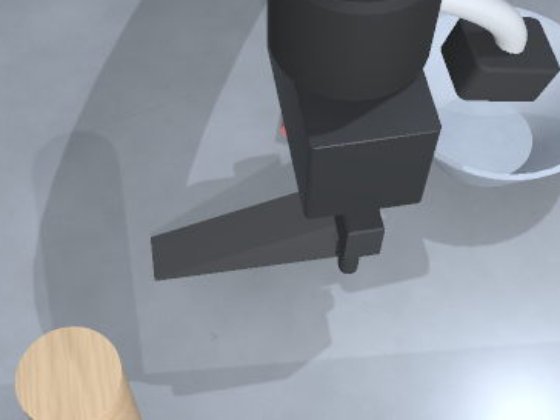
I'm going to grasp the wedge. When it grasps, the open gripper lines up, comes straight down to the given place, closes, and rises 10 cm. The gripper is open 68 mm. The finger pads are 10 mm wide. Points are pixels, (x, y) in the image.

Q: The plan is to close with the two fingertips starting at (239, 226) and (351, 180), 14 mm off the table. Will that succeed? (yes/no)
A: no
